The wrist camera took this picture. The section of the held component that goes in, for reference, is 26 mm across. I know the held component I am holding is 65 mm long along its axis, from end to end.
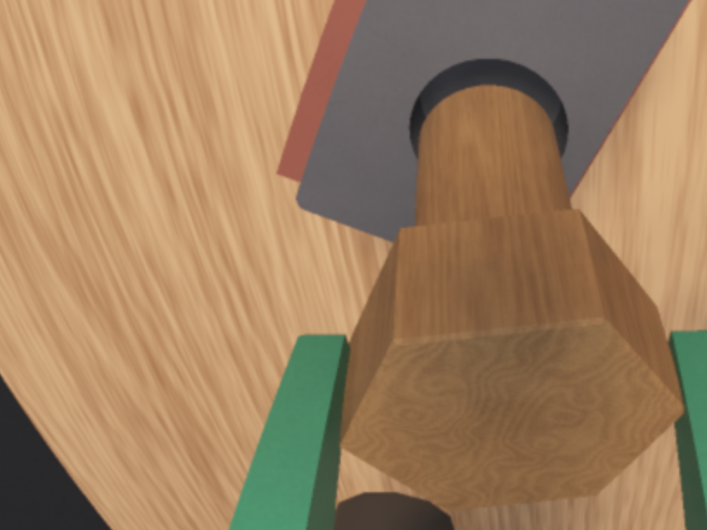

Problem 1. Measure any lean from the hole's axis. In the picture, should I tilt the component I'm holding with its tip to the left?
No
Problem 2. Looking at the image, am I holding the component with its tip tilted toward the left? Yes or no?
Yes
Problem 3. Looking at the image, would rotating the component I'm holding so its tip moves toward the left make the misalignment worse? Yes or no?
Yes
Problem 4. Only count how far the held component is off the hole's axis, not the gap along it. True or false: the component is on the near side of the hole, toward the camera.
False
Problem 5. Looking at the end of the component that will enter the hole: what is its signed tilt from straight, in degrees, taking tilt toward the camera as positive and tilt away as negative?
4.9°
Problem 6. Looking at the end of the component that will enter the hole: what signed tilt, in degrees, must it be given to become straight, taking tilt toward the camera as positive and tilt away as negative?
-4.9°
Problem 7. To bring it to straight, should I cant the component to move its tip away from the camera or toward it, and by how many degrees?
Tip away from the camera, 4.9°
